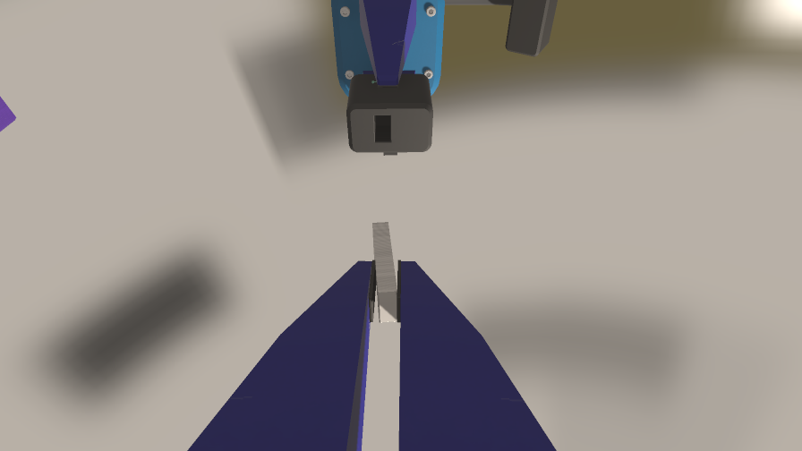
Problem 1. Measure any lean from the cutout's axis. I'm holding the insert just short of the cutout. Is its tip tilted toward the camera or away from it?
Away from the camera.

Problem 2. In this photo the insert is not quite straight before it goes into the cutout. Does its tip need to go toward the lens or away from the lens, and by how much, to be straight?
Toward the lens, 10°

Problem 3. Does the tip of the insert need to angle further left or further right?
Further right

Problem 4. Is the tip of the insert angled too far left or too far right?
Too far left

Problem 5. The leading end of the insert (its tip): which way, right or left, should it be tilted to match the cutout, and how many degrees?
Right, 4°

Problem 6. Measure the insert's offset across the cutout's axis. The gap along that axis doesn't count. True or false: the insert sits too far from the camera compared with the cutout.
True

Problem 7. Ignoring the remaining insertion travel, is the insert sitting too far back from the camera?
Yes.
